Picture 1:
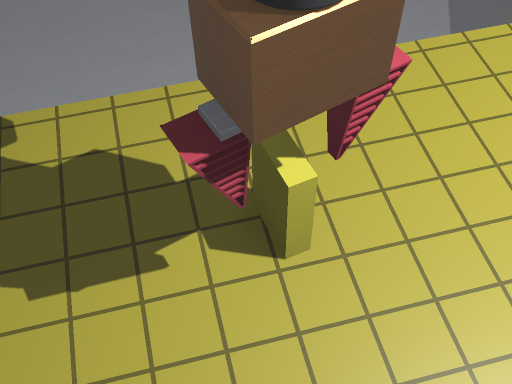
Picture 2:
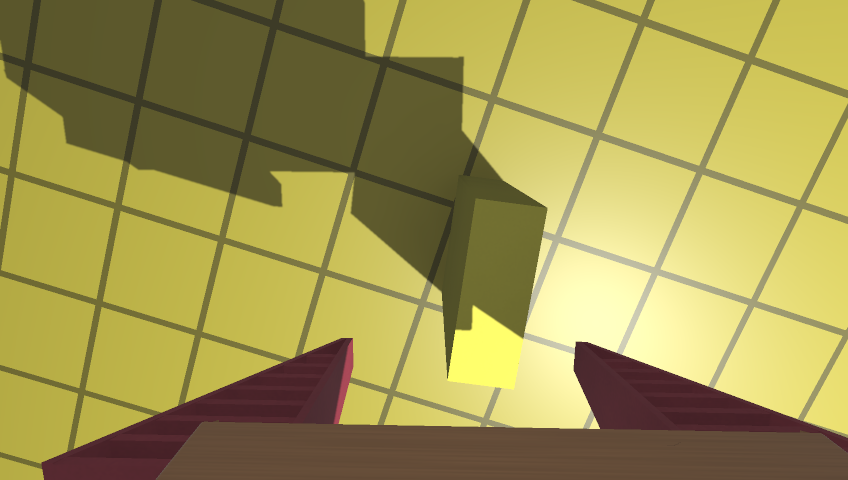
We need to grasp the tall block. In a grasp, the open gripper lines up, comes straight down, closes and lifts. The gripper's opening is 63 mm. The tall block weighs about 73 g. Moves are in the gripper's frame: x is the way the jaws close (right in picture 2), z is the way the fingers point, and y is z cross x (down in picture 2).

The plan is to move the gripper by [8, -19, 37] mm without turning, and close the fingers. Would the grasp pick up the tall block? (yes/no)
yes
